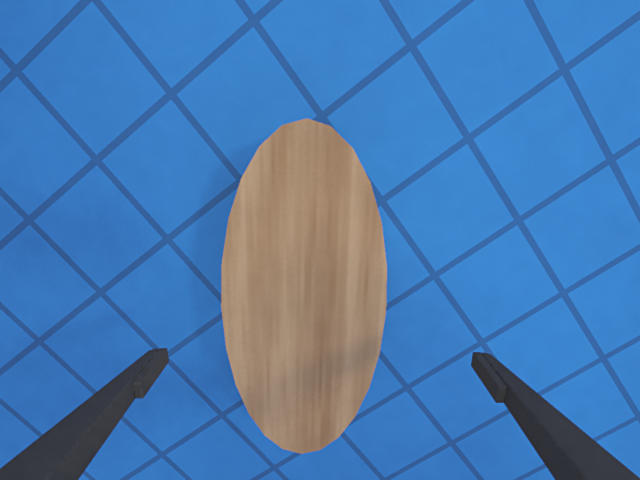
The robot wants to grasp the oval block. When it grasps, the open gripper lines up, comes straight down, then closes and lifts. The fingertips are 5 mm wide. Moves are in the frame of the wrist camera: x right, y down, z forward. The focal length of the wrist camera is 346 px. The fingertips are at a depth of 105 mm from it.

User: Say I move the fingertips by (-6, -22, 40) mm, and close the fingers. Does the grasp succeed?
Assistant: Yes.

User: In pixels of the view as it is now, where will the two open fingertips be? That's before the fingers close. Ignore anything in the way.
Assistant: (197, 269) and (415, 272)

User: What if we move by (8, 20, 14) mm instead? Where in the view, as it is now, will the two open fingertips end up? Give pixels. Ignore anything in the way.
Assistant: (208, 399) and (476, 402)

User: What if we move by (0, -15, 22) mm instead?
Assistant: (195, 294) and (444, 297)

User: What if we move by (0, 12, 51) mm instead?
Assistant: (218, 342) and (422, 345)

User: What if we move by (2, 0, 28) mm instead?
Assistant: (206, 329) and (445, 332)

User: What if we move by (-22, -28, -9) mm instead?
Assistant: (75, 264) and (407, 268)

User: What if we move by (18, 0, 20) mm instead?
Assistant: (242, 336) and (497, 339)
